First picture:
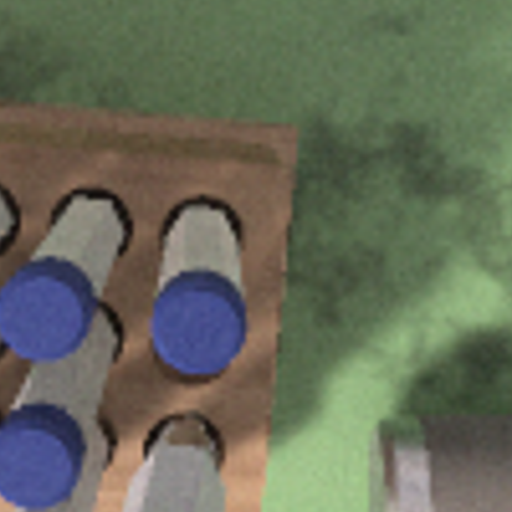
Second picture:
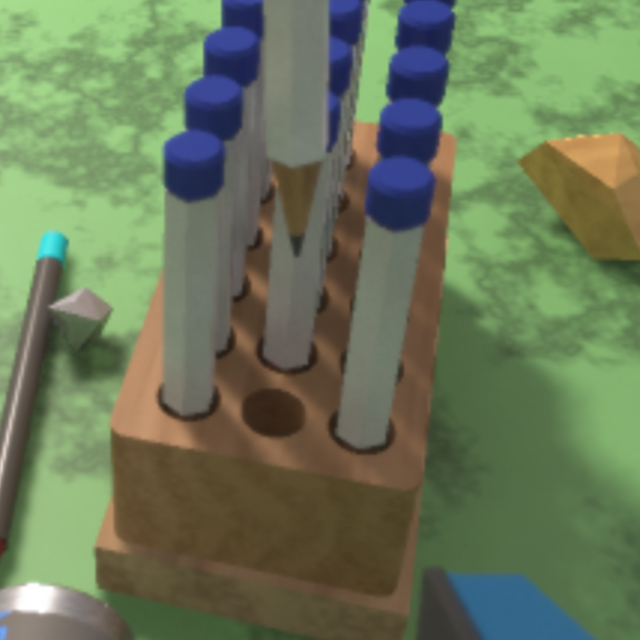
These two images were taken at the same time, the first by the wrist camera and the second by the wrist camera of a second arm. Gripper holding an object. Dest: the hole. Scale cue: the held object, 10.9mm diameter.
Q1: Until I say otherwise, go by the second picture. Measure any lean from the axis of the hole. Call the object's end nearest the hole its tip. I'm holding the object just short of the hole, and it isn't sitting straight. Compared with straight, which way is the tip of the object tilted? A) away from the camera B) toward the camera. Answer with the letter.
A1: B

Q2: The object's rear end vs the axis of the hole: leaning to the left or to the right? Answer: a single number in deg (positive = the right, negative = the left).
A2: -4

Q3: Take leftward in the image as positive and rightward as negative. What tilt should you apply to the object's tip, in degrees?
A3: 4°
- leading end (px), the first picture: (193, 413)
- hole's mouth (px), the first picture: (193, 346)
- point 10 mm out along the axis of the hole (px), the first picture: (192, 361)
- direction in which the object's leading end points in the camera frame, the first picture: [0.07, -0.24, 0.97]
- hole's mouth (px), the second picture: (273, 412)
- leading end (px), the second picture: (296, 255)
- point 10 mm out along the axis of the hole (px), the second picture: (276, 379)
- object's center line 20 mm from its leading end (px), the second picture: (296, 162)
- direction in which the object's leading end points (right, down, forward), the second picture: [0.11, 0.80, 0.59]
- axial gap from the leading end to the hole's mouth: 4.38 cm
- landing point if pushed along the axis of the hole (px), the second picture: (281, 416)
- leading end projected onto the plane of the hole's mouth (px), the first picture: (196, 336)
